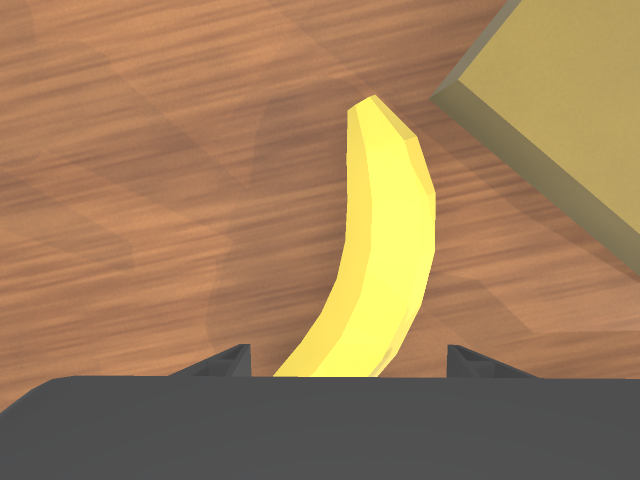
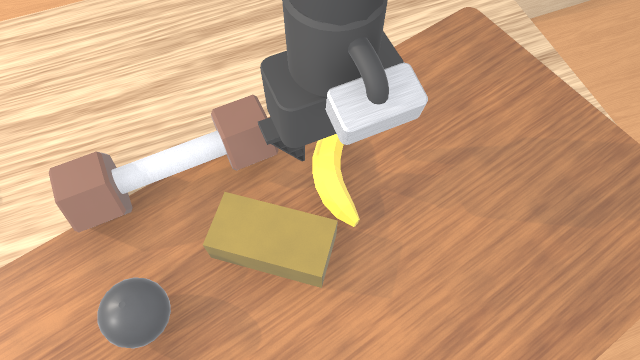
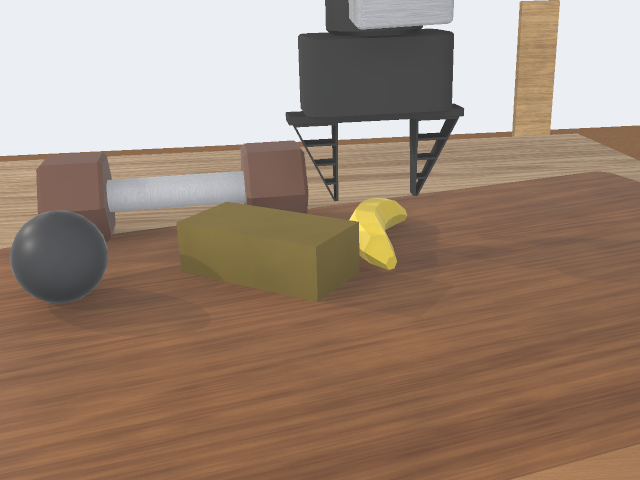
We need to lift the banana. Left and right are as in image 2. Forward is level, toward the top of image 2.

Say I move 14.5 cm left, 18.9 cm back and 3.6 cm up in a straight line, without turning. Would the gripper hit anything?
No.
